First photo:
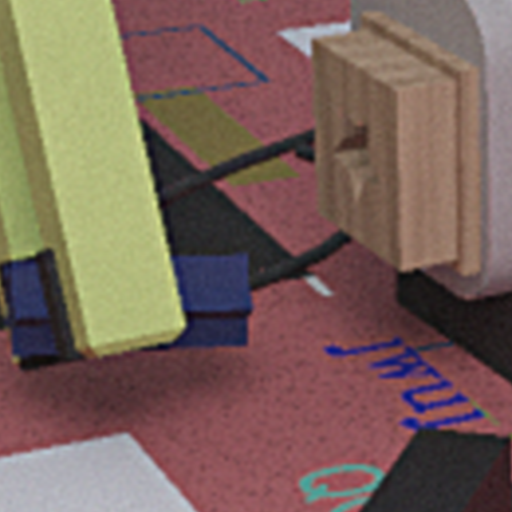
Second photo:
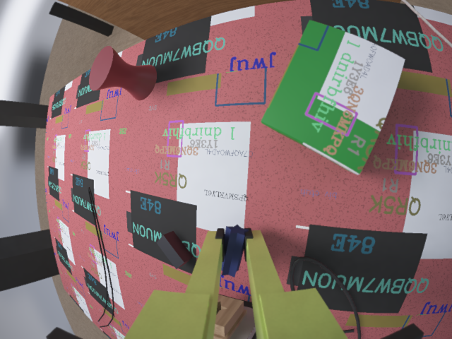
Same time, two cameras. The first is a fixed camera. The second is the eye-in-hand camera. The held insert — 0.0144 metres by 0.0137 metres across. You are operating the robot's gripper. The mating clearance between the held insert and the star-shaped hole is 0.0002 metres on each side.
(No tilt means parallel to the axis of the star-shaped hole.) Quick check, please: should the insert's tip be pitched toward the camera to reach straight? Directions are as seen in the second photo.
Yes
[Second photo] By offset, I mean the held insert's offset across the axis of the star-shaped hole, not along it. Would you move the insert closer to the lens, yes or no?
Yes
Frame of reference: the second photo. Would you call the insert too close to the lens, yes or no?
No
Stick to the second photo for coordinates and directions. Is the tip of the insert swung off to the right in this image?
No.
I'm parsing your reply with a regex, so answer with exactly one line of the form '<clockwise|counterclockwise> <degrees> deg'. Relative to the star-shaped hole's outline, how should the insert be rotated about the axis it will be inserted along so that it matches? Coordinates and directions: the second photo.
clockwise 25 deg
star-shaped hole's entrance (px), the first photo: x=355, y=153
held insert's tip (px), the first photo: x=244, y=296
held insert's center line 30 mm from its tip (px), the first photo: x=40, y=304
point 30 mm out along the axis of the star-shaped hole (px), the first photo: x=171, y=187
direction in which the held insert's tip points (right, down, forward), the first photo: [0.90, -0.04, 0.42]
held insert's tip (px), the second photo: x=228, y=271
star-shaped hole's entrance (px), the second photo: x=214, y=307
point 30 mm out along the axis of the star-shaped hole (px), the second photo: x=212, y=270
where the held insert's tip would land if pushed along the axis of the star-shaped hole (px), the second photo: x=228, y=292
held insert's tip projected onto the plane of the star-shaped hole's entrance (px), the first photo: x=358, y=272
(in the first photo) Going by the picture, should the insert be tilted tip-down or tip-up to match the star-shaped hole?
tip-up
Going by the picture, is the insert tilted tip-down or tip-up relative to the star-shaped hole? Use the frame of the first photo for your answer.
tip-down
